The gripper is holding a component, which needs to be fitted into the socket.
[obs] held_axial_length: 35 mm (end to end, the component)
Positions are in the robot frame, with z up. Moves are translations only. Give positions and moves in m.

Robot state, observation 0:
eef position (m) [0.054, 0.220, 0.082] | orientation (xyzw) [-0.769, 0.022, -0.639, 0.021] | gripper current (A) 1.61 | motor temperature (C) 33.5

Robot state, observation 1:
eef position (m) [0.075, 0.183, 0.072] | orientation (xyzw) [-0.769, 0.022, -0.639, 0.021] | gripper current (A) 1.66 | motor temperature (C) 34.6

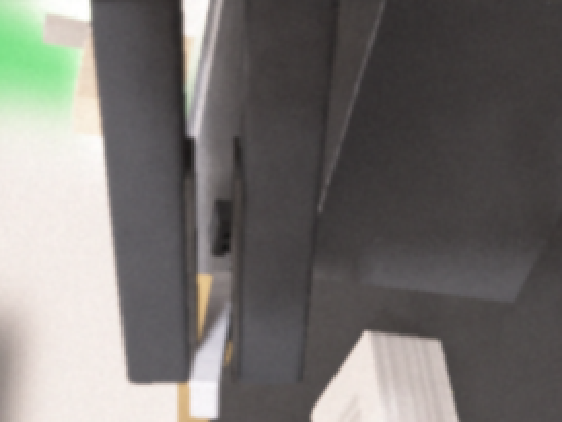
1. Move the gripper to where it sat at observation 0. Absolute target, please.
[0.054, 0.220, 0.082]
